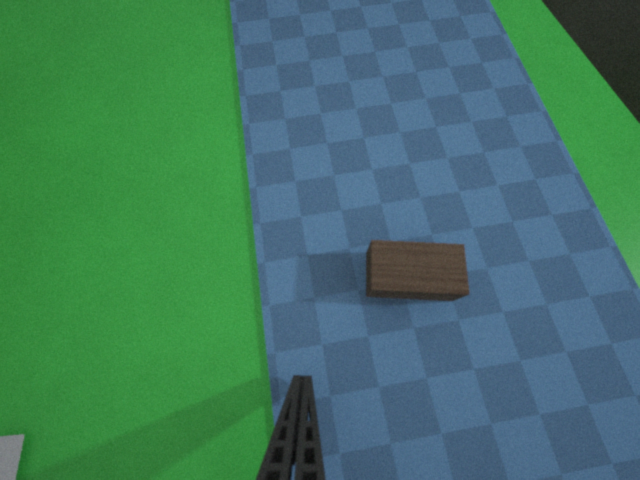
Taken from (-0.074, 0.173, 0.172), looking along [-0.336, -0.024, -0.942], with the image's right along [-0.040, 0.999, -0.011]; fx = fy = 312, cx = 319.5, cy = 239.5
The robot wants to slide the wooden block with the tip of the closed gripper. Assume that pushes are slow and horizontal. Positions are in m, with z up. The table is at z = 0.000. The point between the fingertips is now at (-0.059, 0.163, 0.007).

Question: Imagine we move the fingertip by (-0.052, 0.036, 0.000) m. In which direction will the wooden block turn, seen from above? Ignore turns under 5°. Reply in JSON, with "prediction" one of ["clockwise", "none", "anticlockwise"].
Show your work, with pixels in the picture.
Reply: The push goes from (302, 381) to (374, 279).
In the picture, it goes mostly up.
The center of mass is at (413, 271).
The push's line passes left of the center of mass.
Pushing up, left of the center of mass, turns it clockwise.
Answer: {"prediction": "clockwise"}

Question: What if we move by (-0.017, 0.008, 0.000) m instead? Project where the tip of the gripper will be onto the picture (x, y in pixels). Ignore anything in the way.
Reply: (319, 345)
